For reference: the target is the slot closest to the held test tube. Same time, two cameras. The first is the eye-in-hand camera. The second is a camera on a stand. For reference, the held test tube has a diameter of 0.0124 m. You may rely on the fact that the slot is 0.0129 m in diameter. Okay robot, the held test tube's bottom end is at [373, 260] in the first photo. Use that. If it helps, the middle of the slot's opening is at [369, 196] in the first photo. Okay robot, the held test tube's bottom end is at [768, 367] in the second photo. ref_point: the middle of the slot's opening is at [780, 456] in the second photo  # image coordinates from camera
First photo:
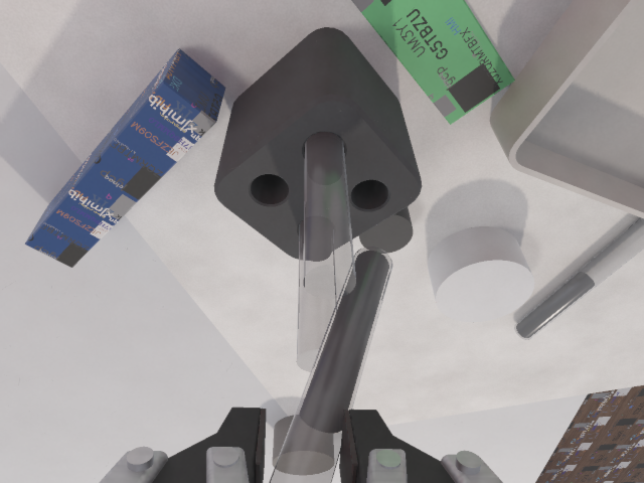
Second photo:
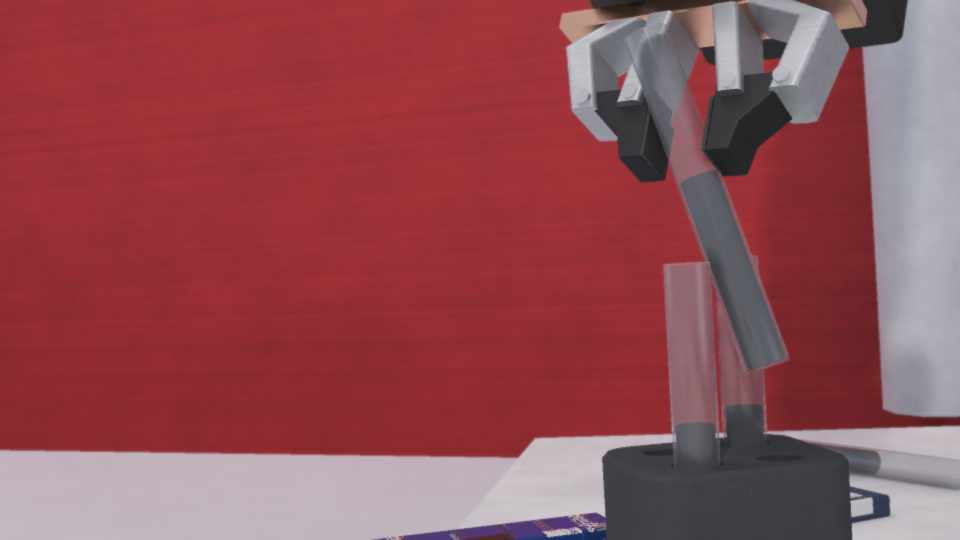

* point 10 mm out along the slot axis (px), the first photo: [372, 215]
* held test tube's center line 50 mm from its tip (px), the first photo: [327, 401]
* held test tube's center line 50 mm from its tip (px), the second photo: [704, 194]
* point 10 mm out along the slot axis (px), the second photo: [778, 420]
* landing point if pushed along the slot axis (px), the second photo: [772, 460]
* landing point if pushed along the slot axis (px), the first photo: [366, 207]
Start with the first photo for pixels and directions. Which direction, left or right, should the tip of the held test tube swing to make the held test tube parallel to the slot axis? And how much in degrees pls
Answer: left, 18°
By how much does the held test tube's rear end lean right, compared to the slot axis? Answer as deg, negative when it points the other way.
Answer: -18
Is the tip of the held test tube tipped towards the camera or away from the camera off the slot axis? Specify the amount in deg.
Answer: away, 5°
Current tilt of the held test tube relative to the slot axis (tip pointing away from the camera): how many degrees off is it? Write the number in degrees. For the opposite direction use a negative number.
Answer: 5
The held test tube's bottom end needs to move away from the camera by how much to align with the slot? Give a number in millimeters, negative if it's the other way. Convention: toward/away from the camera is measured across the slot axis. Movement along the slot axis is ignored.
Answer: -5.0
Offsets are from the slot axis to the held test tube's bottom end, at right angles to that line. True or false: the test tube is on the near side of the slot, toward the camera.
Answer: False
